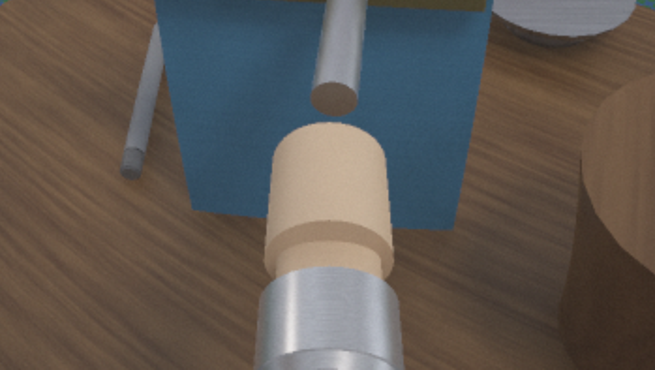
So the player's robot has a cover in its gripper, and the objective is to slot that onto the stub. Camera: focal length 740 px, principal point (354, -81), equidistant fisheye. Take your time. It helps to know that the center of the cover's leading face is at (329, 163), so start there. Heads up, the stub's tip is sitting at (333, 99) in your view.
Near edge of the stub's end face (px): (336, 82)
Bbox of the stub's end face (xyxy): [310, 81, 357, 116]
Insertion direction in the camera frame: [0.07, -0.49, 0.87]
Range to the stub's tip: 15.1 cm
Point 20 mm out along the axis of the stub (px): (324, 173)
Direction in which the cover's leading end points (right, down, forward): [-0.02, -0.41, 0.91]
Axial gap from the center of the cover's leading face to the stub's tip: 16.3 mm
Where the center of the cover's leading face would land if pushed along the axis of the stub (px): (336, 104)
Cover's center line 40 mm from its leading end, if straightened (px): (305, 352)
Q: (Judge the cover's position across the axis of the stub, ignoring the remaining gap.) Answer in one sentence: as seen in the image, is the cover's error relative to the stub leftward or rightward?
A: Its error is rightward.
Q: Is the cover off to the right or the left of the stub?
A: It's off to the right.
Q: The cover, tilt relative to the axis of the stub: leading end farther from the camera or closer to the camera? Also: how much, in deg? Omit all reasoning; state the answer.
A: Farther, 6°
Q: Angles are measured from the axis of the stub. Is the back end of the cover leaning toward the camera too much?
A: Yes
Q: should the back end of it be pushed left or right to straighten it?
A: left
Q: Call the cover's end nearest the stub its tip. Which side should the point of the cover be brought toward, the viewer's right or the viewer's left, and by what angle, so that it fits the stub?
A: The viewer's right, 5°
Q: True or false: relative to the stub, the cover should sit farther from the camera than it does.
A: False
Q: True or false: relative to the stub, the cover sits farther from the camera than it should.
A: True
